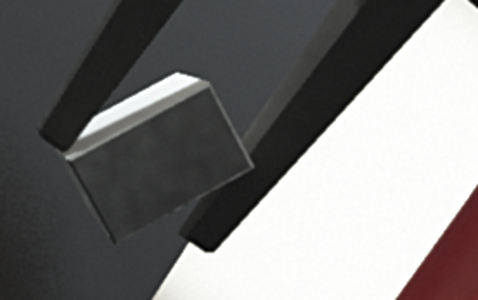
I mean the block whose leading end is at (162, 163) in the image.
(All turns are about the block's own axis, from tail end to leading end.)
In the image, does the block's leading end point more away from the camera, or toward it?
toward

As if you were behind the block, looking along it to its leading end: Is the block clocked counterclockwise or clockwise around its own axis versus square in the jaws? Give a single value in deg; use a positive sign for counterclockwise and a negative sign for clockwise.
25
